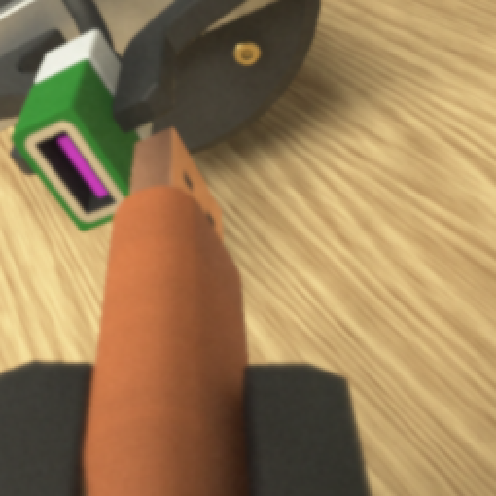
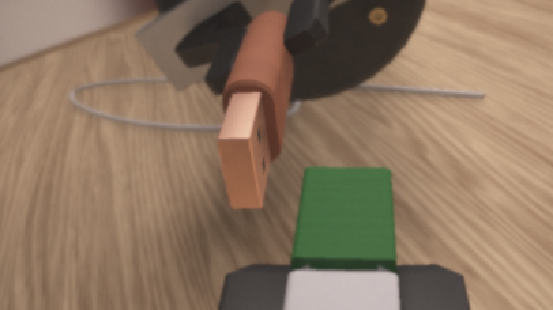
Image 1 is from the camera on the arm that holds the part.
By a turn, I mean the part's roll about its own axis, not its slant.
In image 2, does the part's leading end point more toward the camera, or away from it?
toward

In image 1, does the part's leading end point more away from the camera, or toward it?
away

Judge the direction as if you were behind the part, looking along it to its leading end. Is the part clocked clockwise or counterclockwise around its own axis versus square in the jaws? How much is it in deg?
counterclockwise, 26.8°
